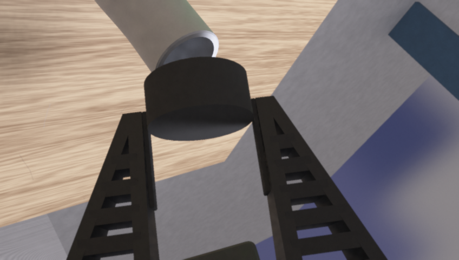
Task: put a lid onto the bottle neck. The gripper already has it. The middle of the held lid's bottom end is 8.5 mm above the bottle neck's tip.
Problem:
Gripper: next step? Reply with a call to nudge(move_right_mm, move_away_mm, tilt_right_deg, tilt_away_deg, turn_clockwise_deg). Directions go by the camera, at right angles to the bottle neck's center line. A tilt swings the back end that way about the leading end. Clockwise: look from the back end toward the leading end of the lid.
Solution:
nudge(1.6, 3.7, 27, -3, 0)
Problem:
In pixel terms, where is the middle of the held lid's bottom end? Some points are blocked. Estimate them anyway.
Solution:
[195, 80]
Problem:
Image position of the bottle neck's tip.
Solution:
[188, 60]
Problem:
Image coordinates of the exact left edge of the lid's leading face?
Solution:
[147, 91]
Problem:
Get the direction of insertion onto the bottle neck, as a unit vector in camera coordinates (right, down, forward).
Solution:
[-0.55, -0.74, 0.39]
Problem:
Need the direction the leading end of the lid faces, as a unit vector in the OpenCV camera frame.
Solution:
[-0.13, -0.95, 0.30]
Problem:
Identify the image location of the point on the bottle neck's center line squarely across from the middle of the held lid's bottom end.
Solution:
[205, 82]
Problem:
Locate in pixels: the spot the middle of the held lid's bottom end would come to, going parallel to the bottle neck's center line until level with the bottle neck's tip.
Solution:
[178, 58]
